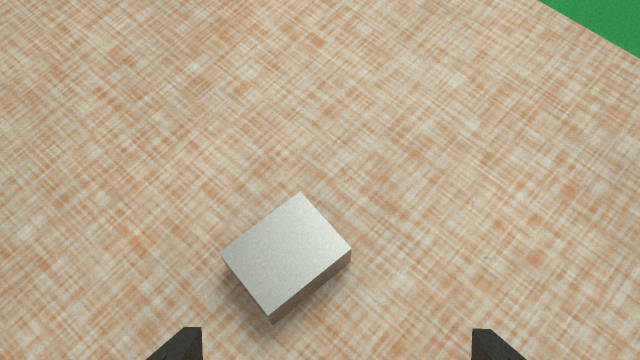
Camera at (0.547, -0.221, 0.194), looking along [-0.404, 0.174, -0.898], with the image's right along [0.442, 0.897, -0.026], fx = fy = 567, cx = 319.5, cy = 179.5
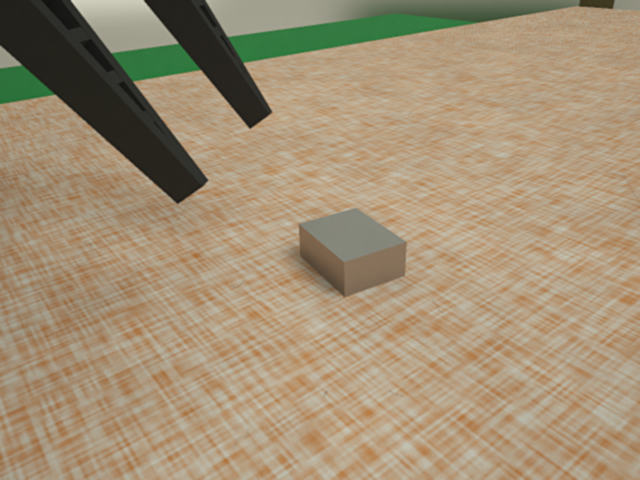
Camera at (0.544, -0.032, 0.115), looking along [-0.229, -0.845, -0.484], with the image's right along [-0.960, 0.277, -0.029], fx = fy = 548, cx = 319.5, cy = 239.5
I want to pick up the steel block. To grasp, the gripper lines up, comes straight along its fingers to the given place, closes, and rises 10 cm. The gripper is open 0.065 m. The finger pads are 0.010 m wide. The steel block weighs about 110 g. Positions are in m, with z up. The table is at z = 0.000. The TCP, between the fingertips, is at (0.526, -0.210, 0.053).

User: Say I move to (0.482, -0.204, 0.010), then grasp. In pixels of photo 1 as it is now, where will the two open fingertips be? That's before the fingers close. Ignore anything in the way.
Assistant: (200, 245) and (389, 245)

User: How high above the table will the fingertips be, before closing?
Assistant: 0.010 m

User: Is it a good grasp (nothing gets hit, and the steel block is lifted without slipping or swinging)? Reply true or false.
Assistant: true

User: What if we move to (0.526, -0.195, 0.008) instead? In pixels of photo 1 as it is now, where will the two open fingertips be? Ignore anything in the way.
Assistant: (275, 350) and (481, 351)
